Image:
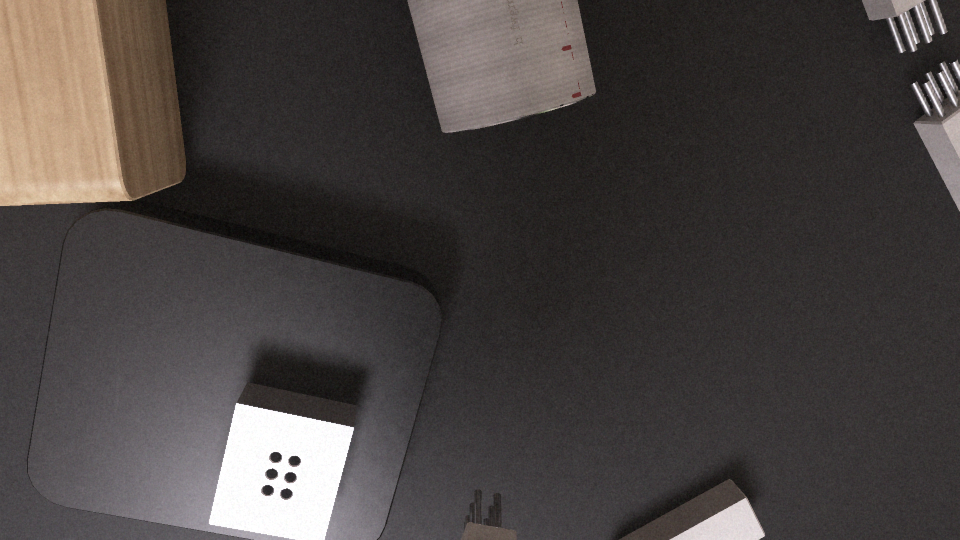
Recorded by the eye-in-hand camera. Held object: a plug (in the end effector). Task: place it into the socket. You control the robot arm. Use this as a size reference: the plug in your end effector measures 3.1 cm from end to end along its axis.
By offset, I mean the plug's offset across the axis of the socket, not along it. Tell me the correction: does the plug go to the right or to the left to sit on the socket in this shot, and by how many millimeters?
To the left, 26.9 millimeters

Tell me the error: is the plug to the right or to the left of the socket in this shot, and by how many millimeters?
To the right, 26.9 millimeters

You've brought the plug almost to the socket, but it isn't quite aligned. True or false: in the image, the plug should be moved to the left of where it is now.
True

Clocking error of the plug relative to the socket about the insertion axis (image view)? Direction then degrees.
CCW 2 deg

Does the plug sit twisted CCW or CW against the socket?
It sits twisted 2° CCW.

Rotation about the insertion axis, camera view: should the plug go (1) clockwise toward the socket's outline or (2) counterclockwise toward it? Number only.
1

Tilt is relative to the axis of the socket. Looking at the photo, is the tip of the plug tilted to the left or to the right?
To the right.

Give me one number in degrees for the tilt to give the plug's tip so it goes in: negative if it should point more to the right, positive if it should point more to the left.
+5°

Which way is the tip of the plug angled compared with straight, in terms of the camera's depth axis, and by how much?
Toward the camera, 18°

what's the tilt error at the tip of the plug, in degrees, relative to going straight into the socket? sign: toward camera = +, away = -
+18°
